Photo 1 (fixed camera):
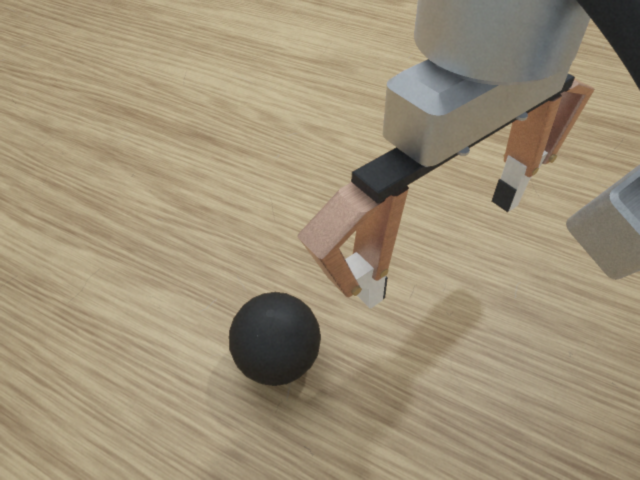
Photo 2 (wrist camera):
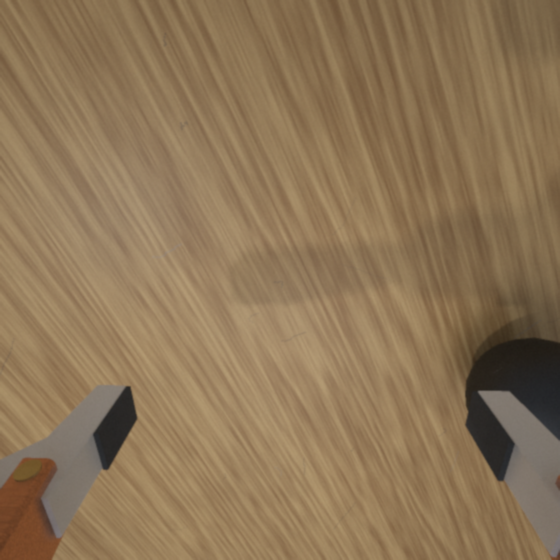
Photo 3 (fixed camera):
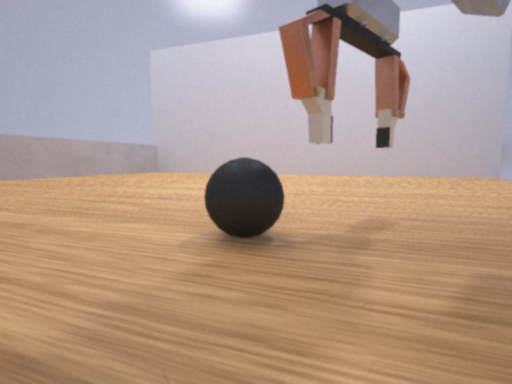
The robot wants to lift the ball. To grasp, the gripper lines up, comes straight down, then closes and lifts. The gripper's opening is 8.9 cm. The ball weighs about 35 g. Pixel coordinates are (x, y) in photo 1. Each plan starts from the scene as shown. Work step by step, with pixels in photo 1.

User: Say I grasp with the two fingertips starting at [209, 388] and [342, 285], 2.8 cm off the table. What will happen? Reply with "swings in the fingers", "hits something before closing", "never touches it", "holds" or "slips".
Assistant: Way in: clear.
The fingers overlap it by 2.0 cm from their tips.
Width at the pads: 4.6 cm
Once gripped, the pads press on it about 10° from head-on.
Weight: about 35 g
Center of mass: [275, 338], 0.2 cm horizontally from the middle of where it's gripped
The pads can hold that.
Answer: holds

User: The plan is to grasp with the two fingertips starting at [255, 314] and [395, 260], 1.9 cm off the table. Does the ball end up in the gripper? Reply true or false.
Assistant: Way in: a finger hits the ball at [252, 300].
Answer: false

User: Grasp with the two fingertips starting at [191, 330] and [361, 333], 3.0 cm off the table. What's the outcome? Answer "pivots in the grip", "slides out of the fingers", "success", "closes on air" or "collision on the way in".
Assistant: Way in: clear.
The fingers overlap it by 1.9 cm from their tips.
Width at the pads: 4.5 cm
Once gripped, the pads press on it about 10° from head-on.
Weight: about 35 g
Center of mass: [275, 338], 0.1 cm horizontally from the middle of where it's gripped
The pads can hold that.
Answer: success
